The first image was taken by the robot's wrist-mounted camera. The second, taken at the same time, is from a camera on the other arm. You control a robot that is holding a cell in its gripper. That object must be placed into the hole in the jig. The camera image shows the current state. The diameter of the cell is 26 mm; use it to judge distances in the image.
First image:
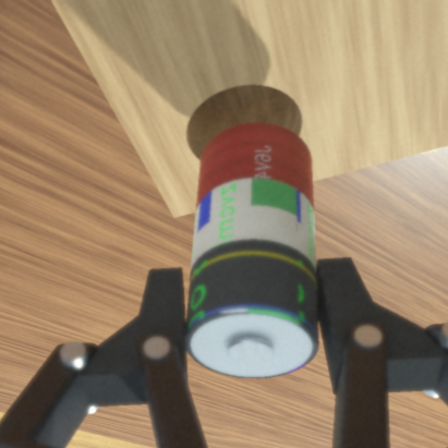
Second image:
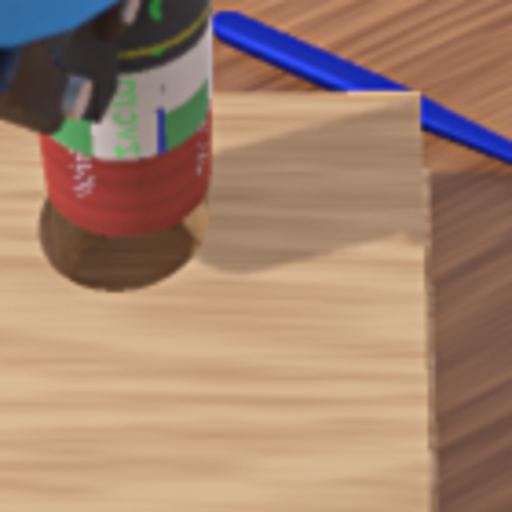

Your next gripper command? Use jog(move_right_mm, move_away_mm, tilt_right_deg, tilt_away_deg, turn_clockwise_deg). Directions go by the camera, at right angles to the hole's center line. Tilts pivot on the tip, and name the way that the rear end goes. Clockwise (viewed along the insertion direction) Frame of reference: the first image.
jog(-1.6, 3.7, 7, 5, 0)
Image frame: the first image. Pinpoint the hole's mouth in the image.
(243, 131)
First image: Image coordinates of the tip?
(255, 165)
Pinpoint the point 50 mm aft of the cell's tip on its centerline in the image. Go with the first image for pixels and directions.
(250, 347)
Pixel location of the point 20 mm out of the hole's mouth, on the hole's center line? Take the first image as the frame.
(252, 192)
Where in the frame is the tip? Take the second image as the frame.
(128, 174)
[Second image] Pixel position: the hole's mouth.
(123, 219)
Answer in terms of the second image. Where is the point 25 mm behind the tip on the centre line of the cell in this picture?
(120, 55)
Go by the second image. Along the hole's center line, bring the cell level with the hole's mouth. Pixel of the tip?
(142, 229)
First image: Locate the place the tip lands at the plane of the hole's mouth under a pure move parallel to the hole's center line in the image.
(248, 119)
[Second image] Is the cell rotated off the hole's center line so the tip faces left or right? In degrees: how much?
Left, 7 degrees
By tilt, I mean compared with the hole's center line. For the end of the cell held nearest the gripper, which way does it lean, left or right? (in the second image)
right
